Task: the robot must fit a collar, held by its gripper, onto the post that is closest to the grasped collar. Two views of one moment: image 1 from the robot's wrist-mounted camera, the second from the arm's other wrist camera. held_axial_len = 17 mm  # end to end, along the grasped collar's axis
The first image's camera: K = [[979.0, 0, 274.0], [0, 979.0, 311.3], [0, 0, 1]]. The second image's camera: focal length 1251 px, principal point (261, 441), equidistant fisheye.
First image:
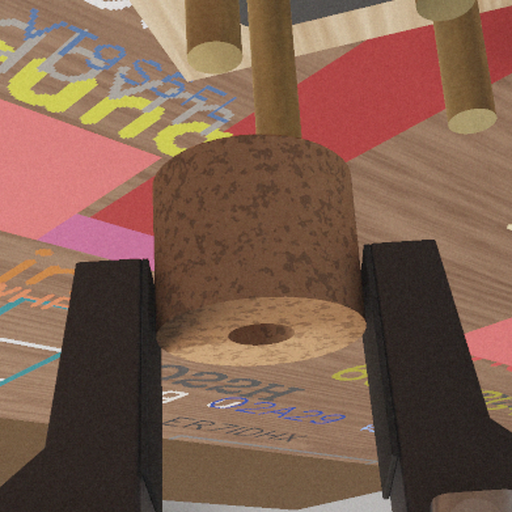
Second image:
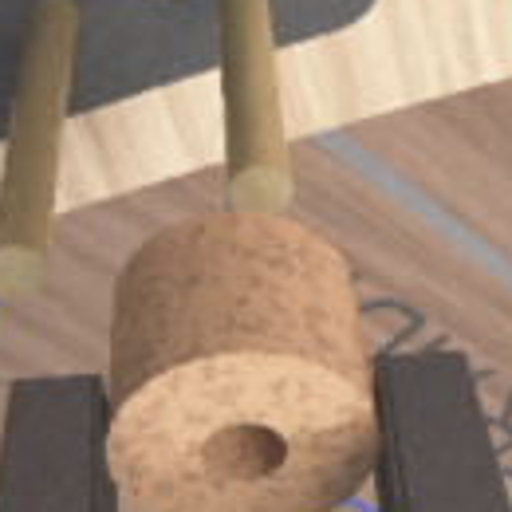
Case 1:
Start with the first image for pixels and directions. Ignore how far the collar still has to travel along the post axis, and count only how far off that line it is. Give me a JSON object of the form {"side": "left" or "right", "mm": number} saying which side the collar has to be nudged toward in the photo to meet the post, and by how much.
{"side": "left", "mm": 3.3}
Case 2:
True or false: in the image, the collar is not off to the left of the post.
True
